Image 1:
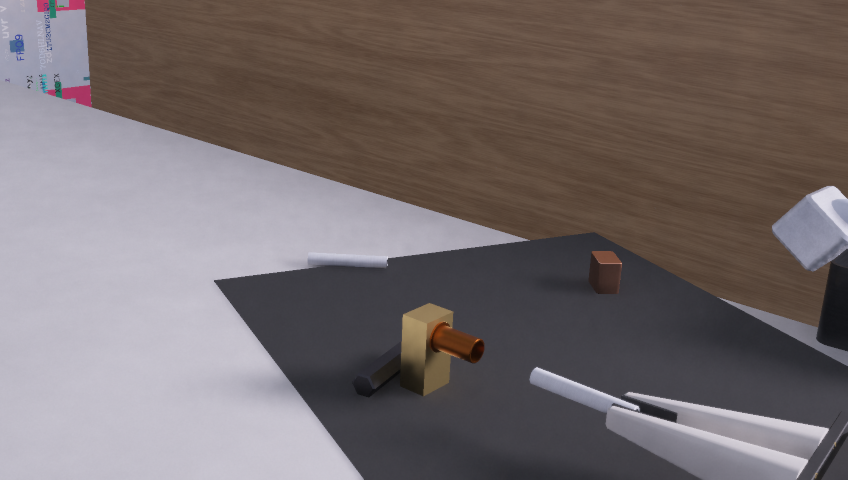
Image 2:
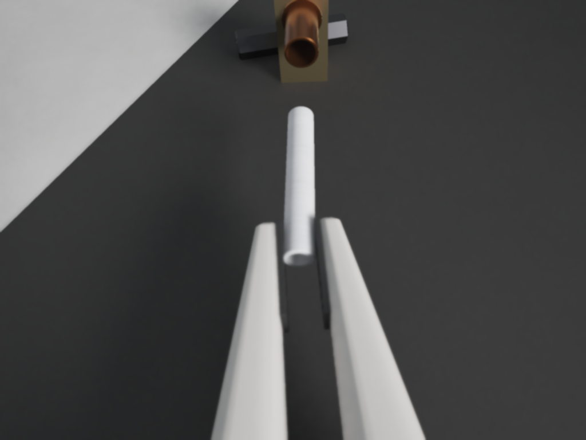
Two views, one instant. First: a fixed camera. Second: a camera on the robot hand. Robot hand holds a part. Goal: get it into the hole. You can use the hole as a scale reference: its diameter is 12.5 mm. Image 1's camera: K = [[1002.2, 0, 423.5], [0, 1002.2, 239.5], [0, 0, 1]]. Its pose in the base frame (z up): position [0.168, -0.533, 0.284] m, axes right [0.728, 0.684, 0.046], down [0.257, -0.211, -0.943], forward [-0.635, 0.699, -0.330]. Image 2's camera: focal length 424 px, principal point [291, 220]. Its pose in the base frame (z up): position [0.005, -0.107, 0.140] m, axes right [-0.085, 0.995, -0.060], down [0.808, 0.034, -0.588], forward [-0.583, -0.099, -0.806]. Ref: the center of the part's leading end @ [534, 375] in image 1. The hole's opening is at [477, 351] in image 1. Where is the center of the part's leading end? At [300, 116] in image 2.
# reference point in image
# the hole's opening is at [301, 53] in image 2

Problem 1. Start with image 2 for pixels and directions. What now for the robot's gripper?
Shift the part 1.4 mm nearer to the camera. Then slide it straight in.
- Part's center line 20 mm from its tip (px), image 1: [565, 387]
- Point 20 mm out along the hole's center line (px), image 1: [505, 362]
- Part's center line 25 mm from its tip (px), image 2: [300, 165]
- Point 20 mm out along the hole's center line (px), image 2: [301, 82]
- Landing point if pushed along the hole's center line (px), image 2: [301, 56]
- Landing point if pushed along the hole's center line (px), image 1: [477, 353]
